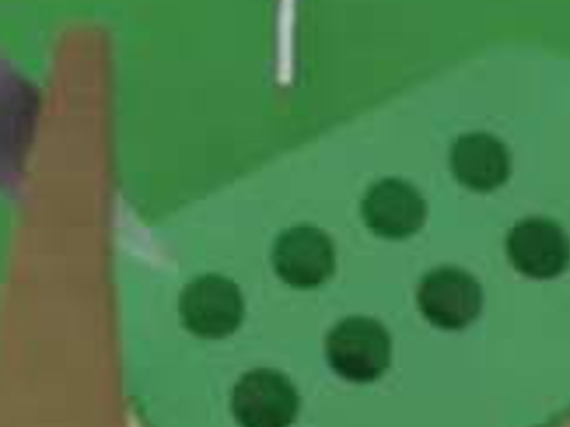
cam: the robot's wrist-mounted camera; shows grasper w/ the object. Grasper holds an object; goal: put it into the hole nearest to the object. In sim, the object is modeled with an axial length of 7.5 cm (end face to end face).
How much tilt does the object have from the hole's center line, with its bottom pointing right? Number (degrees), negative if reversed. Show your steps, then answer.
Bottom at (176, 271)
30 mm back along its center line: (73, 187)
If it were straight, that would be at (170, 178)
The difference has a component of 98.3 px left
At about 10.43 px/mm, that's 98.3 / 10.43 = 9.4 mm
Its top leans asin(9.4 / 30) = 18° that way, so its bottom points right
Answer: 18
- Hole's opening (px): (211, 306)
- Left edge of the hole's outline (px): (177, 307)
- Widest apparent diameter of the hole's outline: 68 px
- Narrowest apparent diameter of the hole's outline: 66 px
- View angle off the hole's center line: 16°
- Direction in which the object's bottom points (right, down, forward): [0.31, 0.43, 0.85]
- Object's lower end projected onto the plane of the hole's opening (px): (178, 306)
